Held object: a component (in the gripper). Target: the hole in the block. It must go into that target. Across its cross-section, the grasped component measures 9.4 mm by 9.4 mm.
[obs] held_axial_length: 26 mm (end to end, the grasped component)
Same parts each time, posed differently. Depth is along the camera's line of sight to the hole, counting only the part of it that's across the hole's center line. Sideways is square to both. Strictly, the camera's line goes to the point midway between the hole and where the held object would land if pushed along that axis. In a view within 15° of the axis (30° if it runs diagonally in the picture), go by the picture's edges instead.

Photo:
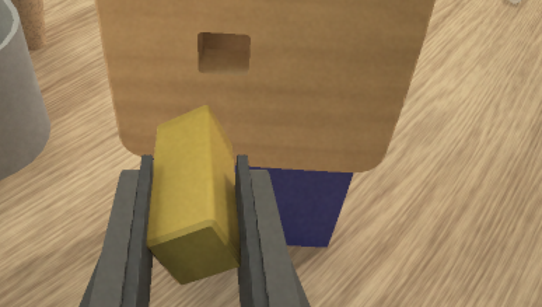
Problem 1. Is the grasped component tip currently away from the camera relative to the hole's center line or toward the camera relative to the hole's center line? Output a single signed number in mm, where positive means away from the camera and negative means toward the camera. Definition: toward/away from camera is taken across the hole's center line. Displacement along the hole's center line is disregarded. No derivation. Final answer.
2.9
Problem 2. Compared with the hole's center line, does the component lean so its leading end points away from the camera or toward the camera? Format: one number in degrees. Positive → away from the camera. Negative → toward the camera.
13
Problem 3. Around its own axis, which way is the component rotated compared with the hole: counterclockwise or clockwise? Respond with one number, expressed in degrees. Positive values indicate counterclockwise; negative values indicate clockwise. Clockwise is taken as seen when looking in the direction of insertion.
27
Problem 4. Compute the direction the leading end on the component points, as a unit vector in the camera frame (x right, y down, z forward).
[0.00, -0.49, 0.87]

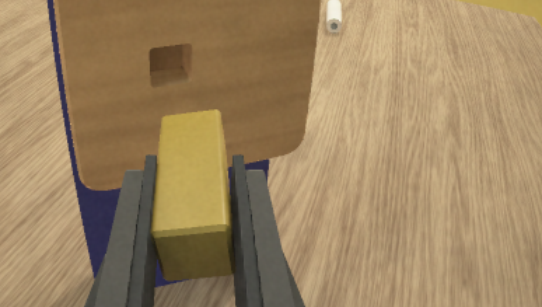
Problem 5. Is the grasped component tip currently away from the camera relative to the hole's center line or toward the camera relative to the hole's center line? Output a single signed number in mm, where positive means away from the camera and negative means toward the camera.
-4.6
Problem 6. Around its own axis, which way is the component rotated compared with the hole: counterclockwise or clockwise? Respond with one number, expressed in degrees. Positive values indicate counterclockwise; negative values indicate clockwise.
9
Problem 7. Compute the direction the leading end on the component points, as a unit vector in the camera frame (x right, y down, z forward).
[0.00, -0.49, 0.87]

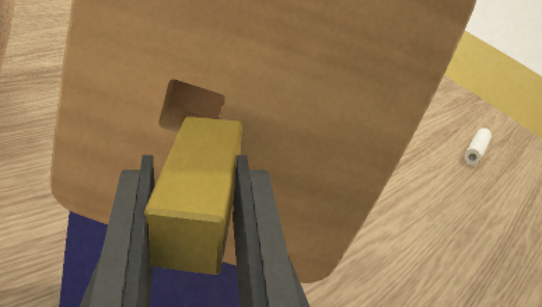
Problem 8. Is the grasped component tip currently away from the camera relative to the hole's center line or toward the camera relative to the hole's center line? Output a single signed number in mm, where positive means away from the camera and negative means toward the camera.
2.6
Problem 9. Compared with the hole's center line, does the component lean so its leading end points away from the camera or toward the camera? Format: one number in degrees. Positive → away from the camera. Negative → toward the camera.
4
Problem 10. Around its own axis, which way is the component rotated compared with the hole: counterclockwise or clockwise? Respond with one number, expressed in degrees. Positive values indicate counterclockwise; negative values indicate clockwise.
14
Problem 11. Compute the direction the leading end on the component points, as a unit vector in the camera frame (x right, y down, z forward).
[0.17, -0.37, 0.91]

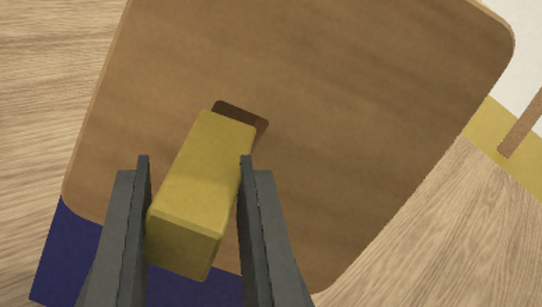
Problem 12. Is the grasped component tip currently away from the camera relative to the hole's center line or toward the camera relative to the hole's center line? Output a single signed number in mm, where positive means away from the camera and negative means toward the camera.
0.2
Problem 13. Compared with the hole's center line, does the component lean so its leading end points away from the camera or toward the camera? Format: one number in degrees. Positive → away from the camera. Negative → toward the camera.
2
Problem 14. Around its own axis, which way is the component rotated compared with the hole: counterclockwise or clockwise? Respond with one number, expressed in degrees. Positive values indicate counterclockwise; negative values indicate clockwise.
9
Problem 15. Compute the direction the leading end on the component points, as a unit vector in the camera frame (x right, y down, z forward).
[0.26, -0.42, 0.87]

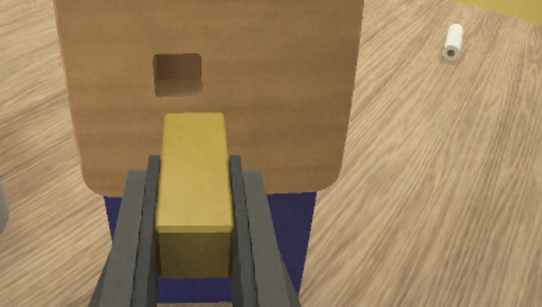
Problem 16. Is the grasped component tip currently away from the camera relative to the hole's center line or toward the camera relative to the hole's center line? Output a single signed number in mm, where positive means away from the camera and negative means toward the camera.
-0.2
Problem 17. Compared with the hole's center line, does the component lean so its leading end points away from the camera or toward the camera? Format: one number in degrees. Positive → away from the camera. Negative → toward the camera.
0
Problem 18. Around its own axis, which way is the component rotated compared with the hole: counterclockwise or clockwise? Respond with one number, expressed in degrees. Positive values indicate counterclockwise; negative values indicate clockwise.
-1
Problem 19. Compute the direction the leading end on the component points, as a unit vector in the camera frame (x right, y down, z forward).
[0.00, -0.48, 0.88]

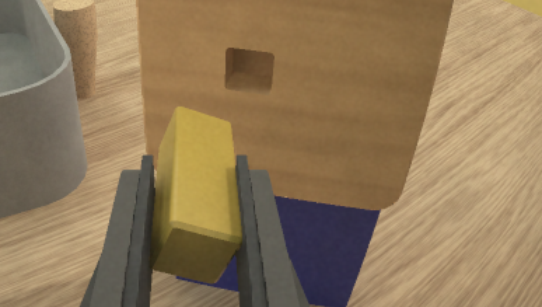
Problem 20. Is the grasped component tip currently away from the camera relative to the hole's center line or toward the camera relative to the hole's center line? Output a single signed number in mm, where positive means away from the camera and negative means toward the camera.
1.4
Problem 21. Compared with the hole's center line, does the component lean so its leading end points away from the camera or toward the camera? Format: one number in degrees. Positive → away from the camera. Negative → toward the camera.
6
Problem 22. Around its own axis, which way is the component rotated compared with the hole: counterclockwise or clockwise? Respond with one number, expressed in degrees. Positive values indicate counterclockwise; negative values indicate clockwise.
-21
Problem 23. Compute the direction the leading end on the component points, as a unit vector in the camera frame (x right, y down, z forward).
[0.00, -0.49, 0.87]
